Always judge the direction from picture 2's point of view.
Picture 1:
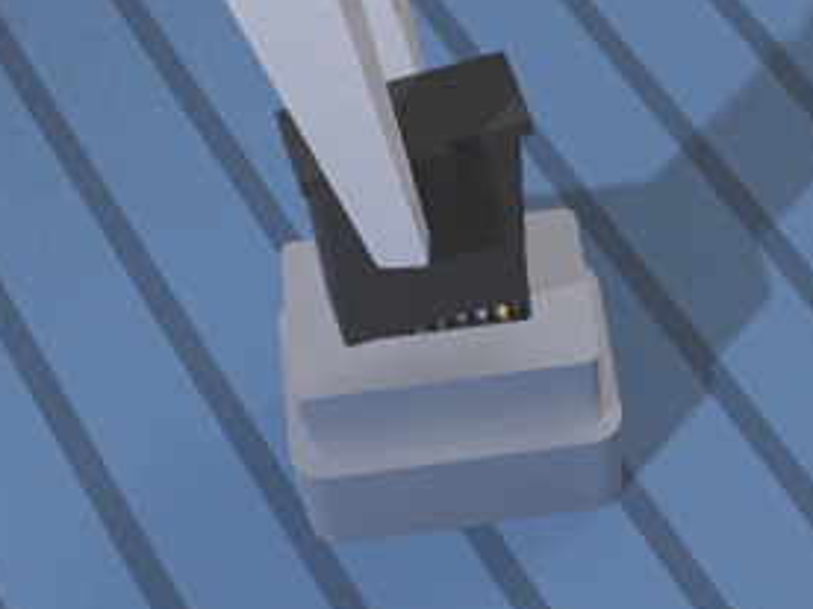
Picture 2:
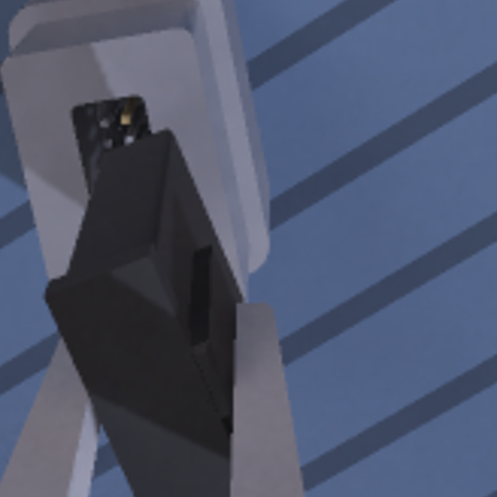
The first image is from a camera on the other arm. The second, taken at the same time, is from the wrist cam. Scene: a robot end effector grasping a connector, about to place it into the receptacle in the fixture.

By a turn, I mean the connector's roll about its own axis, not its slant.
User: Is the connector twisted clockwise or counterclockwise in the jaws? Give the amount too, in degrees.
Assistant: counterclockwise, 19.8°
